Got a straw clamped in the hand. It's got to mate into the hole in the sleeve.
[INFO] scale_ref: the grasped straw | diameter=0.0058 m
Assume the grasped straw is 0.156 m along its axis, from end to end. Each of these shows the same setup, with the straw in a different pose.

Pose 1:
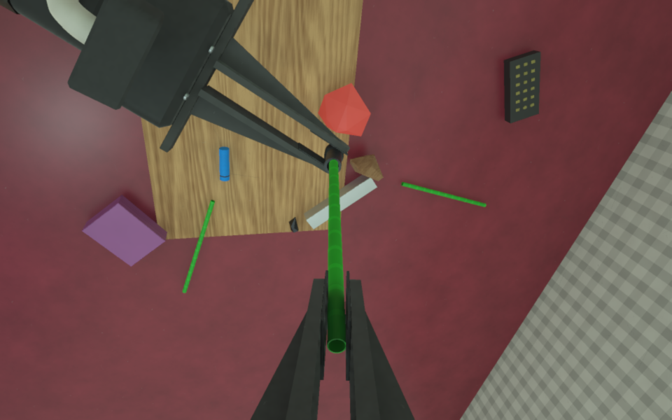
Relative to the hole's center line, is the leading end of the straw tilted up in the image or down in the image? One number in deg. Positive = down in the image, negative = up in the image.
-6
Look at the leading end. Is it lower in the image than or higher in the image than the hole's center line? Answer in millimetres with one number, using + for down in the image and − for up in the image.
-4

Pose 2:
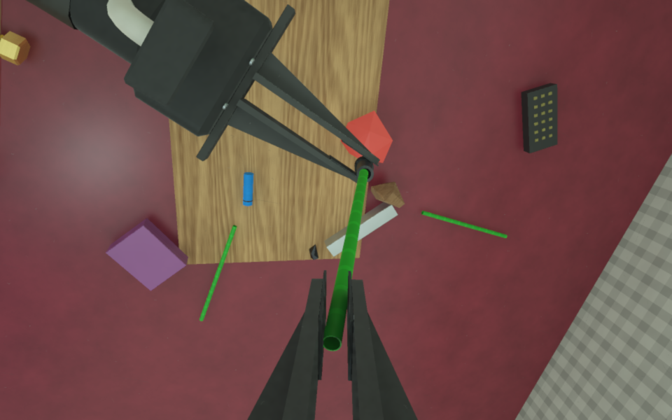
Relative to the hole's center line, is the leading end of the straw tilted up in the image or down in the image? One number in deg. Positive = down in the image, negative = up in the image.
-10
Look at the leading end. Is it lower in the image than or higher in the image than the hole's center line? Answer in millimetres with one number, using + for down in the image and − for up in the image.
-2

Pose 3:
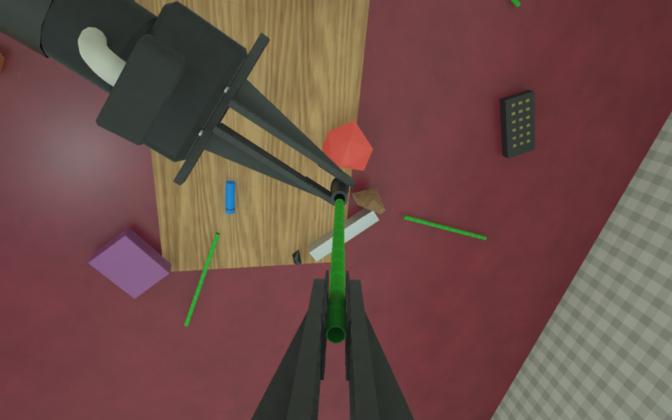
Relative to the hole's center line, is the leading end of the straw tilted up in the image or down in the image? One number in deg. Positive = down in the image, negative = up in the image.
0
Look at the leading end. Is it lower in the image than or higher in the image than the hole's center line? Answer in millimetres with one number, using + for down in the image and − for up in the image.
0

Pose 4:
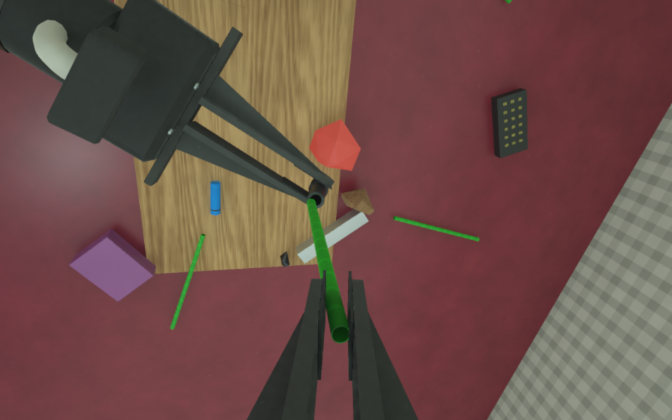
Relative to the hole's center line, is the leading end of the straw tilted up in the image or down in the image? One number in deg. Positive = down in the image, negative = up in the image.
0
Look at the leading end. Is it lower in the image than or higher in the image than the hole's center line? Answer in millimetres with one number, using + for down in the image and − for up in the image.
2

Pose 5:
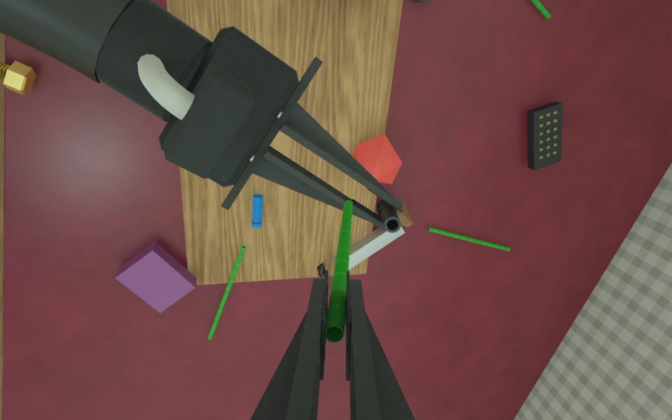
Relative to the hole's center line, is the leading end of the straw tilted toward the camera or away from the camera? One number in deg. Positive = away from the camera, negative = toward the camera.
1
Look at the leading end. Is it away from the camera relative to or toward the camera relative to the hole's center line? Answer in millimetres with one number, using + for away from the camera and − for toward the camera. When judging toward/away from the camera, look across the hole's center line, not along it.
-22

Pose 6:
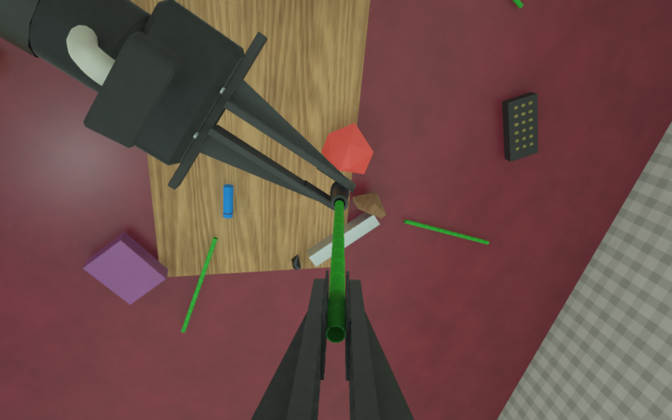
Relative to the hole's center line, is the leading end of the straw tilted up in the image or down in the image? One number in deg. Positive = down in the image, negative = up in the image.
0
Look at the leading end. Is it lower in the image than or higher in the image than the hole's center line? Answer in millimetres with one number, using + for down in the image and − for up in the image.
0

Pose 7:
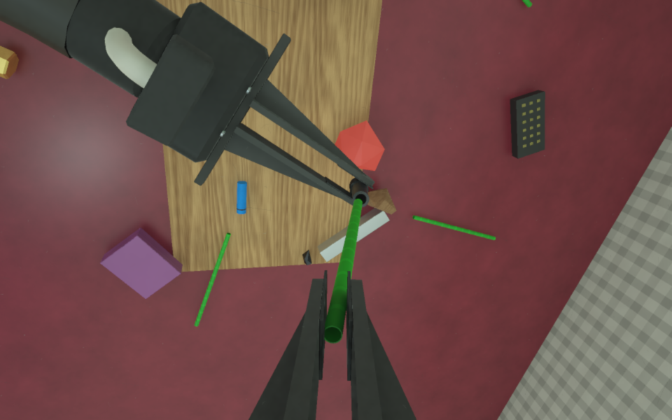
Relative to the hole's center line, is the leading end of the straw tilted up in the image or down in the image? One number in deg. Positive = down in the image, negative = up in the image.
0
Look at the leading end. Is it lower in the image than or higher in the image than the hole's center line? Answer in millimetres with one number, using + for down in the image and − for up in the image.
0

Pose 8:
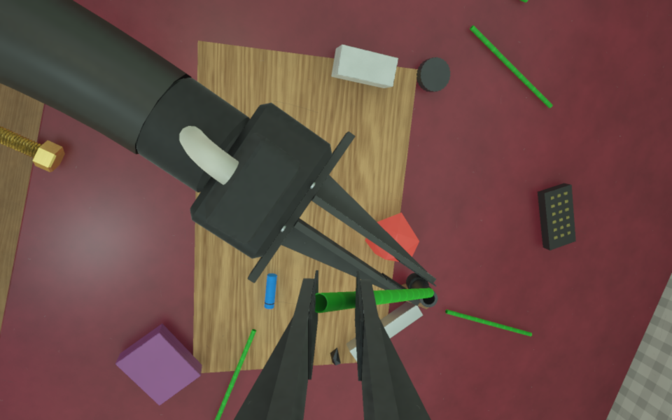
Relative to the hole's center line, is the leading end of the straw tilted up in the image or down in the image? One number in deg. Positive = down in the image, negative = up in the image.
12
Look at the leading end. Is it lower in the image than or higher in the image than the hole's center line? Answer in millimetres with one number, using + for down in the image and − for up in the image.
-4
